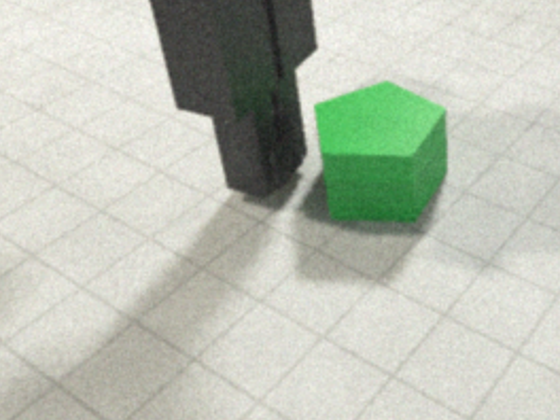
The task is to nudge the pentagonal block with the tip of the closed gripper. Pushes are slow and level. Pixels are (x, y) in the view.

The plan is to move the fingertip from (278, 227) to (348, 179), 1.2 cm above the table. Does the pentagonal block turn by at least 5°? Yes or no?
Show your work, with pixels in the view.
In the view, it goes mostly right.
The center of mass is at (379, 152). Projected to the push's height, it's at (379, 160).
The push's line passes through the center of mass.
Pushing right, through the center of mass, slides it with almost no turn.
Answer: No
